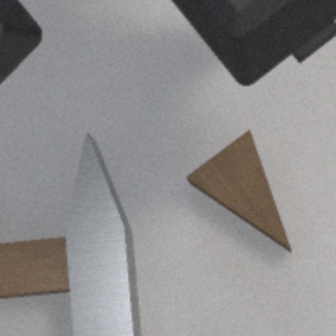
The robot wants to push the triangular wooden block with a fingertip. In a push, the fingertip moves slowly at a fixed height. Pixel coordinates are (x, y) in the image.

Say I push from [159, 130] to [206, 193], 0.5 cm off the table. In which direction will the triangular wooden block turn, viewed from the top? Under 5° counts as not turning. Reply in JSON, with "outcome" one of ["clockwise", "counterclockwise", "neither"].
{"outcome": "counterclockwise"}
